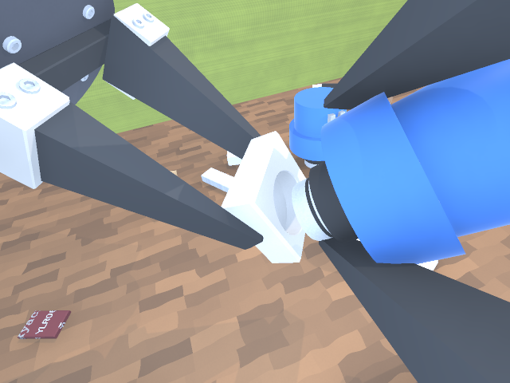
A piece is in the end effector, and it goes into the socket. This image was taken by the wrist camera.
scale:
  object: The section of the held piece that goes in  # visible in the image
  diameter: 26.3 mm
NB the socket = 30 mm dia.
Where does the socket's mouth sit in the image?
(290, 202)

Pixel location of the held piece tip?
(308, 211)

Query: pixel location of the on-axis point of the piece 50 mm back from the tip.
(439, 161)

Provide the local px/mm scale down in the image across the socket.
2.1

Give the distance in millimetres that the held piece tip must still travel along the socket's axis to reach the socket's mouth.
10.2 mm

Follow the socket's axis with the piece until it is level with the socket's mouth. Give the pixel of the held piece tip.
(287, 214)

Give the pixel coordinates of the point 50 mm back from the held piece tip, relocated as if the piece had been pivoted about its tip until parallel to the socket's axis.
(451, 191)

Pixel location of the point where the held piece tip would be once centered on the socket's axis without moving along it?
(311, 198)

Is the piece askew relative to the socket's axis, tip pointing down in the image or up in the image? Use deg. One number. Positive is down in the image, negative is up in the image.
12

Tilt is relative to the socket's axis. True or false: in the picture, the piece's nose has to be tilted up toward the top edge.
True

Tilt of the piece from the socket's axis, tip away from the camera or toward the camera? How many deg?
0°

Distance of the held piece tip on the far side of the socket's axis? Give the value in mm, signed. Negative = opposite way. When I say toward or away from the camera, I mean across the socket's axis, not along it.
-5.6

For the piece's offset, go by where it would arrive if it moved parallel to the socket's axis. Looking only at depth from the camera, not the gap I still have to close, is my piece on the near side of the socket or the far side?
It's on the near side.

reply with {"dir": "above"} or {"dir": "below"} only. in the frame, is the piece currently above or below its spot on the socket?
{"dir": "below"}

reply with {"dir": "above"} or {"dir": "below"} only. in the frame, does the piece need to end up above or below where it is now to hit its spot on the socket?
{"dir": "above"}
